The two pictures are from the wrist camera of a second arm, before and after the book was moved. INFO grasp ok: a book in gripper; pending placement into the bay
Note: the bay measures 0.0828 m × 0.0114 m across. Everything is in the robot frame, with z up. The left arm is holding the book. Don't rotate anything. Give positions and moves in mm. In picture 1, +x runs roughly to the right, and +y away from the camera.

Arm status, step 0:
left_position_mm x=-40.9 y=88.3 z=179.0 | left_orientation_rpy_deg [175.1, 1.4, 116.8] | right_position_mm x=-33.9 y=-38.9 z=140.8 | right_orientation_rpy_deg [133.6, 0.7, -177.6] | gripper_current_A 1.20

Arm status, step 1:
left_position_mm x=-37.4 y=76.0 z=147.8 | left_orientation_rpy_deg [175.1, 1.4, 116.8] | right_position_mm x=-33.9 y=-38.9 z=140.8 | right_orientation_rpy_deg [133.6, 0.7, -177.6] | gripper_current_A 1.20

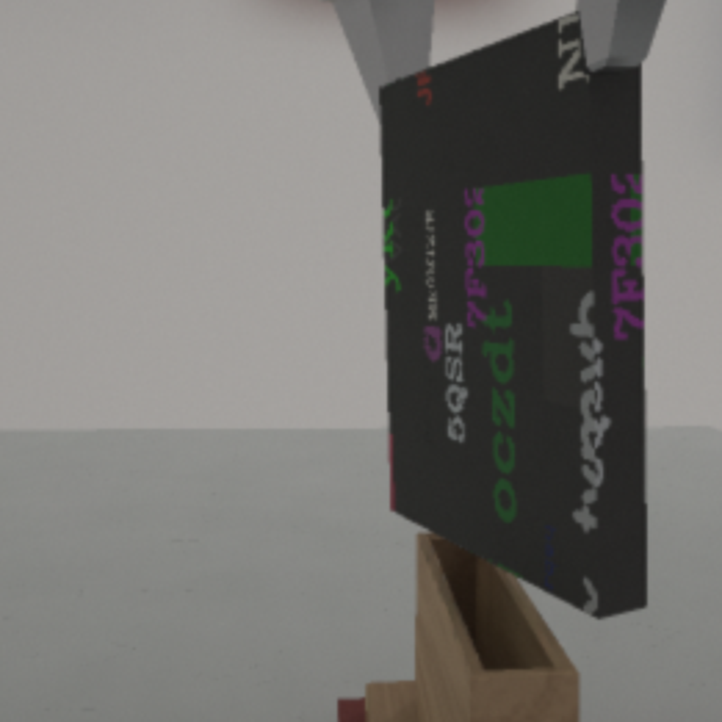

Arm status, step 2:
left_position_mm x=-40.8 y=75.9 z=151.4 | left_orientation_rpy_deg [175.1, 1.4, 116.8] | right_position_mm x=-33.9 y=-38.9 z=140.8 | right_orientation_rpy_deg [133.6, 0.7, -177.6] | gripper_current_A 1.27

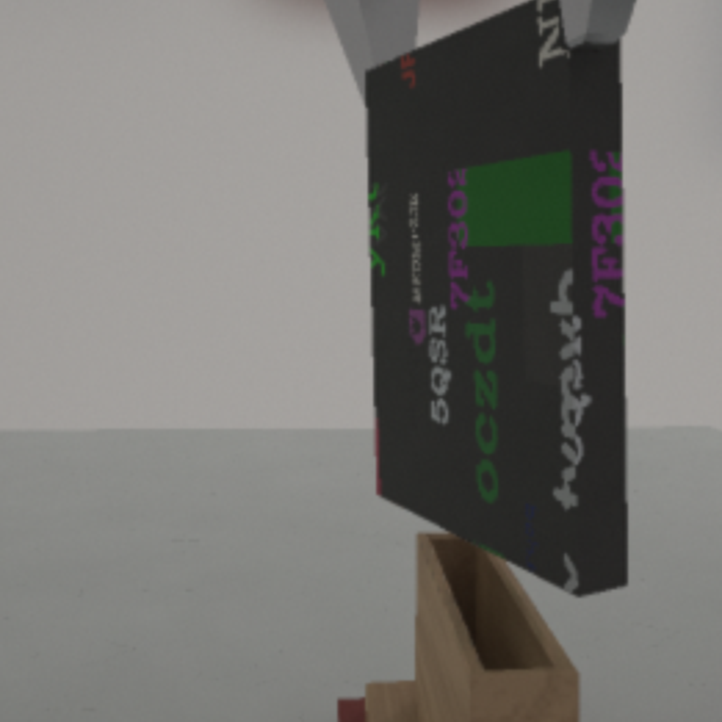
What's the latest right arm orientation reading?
[133.6, 0.7, -177.6]
